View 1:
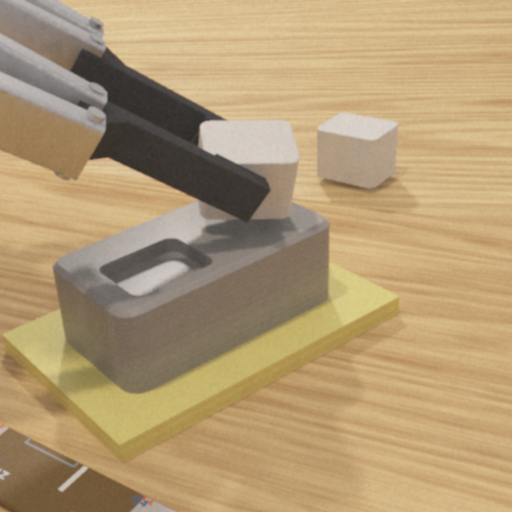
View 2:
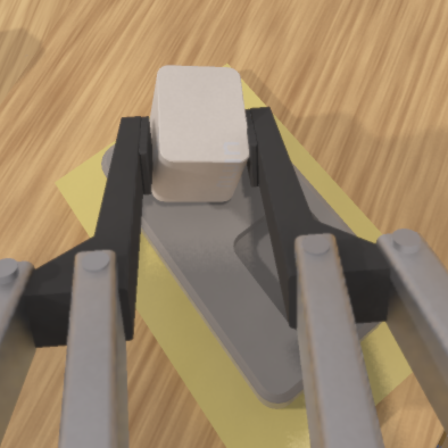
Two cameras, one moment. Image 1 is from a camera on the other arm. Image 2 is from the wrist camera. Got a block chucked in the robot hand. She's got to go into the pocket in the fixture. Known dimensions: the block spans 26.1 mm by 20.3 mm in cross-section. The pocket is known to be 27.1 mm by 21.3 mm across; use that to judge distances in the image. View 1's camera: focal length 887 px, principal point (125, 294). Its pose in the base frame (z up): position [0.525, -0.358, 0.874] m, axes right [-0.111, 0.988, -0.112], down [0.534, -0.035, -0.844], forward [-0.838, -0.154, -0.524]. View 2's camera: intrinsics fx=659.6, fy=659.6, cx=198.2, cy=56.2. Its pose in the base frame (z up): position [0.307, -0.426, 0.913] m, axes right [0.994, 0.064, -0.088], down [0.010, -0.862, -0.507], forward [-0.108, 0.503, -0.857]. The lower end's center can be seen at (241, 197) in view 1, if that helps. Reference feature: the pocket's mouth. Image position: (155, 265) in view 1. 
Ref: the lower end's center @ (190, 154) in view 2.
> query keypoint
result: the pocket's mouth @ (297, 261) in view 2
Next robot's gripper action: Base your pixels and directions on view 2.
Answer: Tilt the block's upper end 14° left and 7° towards the camera, pivoting on its lower end. Turn it 33° counterclockwise, as seen from its upper end. Move the block 23.5 mm right and 27.2 mm towards the camera. Then push it straight in.

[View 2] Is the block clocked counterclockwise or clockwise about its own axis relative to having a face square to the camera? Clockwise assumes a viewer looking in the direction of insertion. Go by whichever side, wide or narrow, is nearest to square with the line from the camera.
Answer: Counterclockwise

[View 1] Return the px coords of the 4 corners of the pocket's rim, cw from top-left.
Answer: (94, 268), (172, 235), (217, 261), (136, 298)

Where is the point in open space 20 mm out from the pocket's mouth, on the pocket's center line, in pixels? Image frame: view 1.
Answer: (148, 200)

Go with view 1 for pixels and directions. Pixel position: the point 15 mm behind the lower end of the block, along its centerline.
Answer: (246, 156)

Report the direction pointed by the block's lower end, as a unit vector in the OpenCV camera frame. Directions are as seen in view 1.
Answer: [-0.01, 0.70, 0.71]

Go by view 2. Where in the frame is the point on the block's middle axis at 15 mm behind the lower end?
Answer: (199, 123)

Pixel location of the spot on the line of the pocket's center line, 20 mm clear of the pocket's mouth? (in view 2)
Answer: (301, 238)

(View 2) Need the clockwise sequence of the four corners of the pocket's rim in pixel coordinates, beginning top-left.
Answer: (227, 243), (294, 191), (370, 279), (300, 338)

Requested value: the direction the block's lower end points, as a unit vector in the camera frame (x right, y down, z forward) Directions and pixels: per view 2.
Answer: [-0.15, 0.61, 0.78]

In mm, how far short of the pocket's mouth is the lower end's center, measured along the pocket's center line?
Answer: 6.3 mm

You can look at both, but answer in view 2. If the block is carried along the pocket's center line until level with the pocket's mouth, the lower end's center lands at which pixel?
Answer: (192, 163)

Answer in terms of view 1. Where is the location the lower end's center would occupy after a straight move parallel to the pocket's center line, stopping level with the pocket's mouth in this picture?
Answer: (242, 216)

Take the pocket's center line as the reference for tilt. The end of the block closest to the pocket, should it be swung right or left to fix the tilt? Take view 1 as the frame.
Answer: It should be swung right.

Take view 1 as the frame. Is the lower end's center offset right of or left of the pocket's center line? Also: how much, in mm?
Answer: 26.0 mm right

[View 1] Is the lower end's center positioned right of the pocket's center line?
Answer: Yes
